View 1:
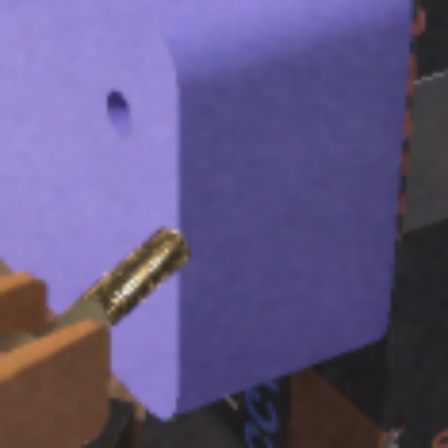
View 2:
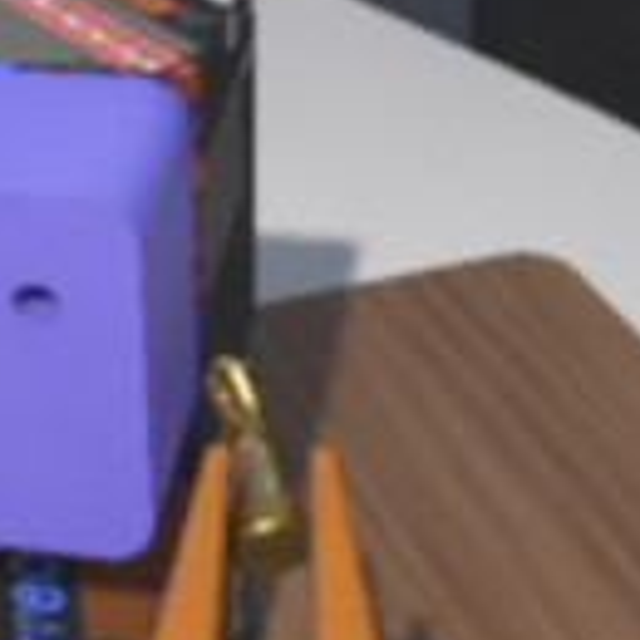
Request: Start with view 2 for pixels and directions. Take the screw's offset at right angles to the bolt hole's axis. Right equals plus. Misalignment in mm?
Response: 25 mm

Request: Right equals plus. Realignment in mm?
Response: -25 mm

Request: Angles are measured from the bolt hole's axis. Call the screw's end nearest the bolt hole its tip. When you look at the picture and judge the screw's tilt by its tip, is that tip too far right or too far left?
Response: The tip is too far left.

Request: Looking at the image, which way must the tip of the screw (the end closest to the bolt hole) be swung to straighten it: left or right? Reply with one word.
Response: right

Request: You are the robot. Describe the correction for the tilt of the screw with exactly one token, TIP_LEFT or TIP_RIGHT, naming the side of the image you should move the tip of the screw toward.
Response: TIP_RIGHT
